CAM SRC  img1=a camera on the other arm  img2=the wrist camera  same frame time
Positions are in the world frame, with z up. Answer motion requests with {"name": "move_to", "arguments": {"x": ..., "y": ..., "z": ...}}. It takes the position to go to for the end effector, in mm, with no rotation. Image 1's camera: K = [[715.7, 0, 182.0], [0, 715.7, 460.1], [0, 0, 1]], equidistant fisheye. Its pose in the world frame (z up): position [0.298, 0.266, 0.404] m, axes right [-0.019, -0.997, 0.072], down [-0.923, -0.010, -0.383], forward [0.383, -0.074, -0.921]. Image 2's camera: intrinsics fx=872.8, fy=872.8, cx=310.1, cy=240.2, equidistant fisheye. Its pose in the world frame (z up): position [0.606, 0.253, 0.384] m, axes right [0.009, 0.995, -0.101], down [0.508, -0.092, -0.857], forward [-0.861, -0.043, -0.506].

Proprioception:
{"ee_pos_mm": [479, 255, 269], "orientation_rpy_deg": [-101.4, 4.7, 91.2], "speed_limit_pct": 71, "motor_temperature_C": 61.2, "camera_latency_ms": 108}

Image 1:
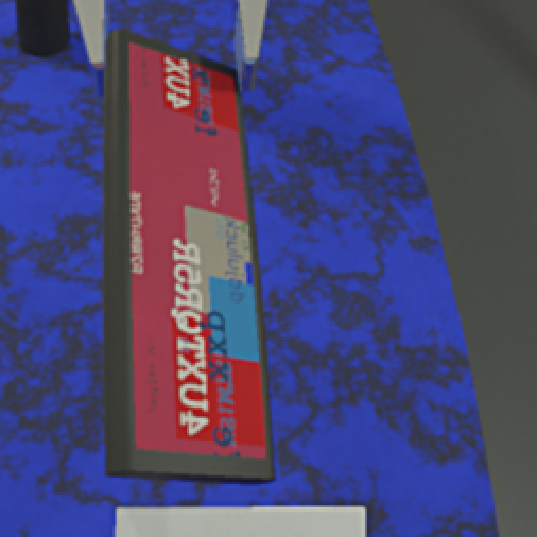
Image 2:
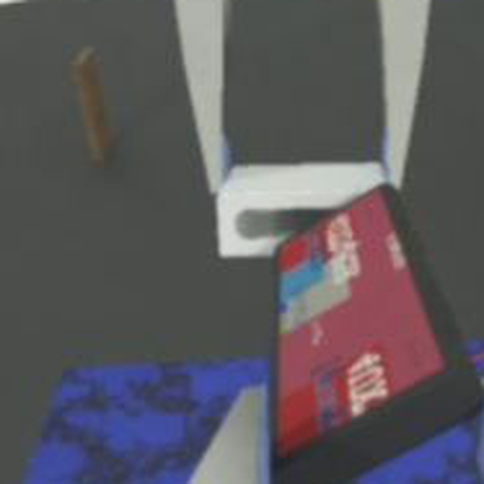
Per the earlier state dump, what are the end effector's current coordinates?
[479, 255, 269]

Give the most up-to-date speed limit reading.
71%

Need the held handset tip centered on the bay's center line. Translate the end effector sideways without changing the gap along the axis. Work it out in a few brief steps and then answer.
Now at [479, 255, 269]
Move by [0, -11, -1]
x: 479 + 0 = 479
y: 255 - 11 = 244
z: 269 - 1 = 268
=> {"name": "move_to", "arguments": {"x": 479, "y": 244, "z": 268}}
